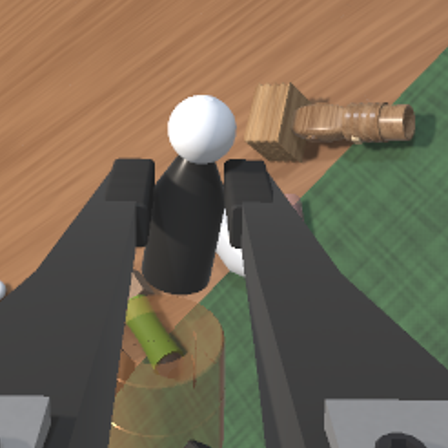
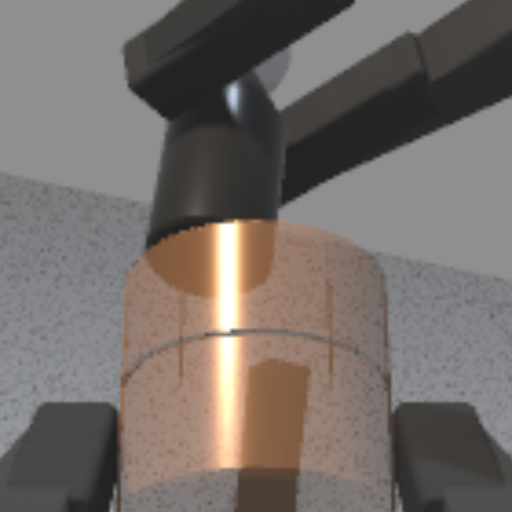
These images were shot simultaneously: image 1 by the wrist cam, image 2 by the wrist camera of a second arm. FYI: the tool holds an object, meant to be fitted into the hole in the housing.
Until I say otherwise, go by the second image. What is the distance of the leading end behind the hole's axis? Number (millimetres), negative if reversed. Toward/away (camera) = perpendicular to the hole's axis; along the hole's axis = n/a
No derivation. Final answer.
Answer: 9.4
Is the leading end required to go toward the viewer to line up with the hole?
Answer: Yes
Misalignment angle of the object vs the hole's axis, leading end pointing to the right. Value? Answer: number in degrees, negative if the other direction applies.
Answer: -6
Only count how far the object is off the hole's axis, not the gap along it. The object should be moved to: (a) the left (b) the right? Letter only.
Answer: b
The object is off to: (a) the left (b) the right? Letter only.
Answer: a
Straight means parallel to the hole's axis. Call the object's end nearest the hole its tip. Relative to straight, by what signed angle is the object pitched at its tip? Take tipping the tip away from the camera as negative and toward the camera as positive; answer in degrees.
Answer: +8°
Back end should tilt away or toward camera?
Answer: toward
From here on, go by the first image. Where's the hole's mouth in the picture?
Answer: (157, 336)
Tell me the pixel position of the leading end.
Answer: (175, 274)
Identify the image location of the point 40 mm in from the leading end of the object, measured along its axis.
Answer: (204, 118)
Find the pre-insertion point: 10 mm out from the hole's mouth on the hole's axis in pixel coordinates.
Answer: (155, 300)
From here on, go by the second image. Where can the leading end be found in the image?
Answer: (207, 260)
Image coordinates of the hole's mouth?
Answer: (256, 288)
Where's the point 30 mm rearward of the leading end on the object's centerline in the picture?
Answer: (233, 89)
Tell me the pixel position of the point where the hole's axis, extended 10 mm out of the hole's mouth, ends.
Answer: (256, 215)
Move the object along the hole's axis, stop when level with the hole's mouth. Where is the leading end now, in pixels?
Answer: (206, 326)
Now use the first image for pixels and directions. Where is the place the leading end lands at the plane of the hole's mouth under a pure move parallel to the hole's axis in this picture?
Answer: (176, 306)
